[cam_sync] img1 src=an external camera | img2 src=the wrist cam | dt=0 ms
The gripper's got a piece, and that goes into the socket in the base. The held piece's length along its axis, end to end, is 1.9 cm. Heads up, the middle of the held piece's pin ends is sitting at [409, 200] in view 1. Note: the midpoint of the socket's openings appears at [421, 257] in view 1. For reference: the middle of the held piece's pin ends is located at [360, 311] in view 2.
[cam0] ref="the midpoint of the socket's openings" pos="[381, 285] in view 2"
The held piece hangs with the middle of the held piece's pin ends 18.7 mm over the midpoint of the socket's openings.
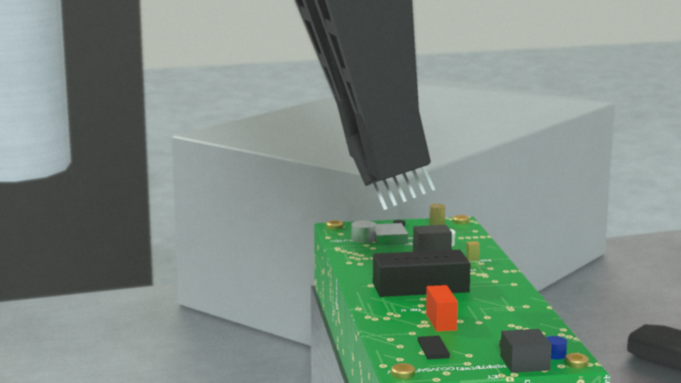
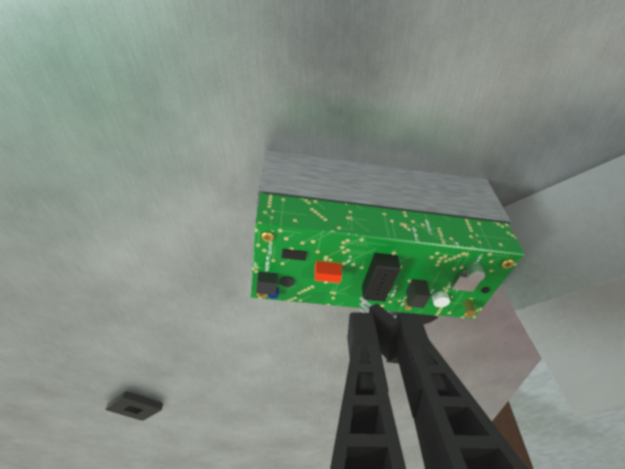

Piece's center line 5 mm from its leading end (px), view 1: [401, 180]
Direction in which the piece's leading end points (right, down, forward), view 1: [0.39, 0.91, -0.16]
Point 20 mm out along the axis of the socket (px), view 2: [387, 325]
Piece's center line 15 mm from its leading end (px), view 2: [386, 334]
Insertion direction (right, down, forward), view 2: [0.00, -0.69, 0.73]
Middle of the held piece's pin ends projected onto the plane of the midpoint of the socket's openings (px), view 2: [356, 274]
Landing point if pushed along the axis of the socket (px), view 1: [408, 274]
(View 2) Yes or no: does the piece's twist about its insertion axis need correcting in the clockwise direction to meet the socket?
Yes
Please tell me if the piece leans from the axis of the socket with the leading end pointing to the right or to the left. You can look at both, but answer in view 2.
Left
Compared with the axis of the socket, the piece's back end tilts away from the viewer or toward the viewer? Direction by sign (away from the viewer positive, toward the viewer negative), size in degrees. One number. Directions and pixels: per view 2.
-11
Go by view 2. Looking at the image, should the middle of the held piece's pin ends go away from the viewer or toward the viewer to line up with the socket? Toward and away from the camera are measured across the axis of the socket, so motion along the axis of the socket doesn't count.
Away
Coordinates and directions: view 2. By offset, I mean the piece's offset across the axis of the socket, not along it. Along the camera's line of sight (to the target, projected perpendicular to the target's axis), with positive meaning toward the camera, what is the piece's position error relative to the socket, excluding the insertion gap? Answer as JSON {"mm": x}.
{"mm": 9.4}
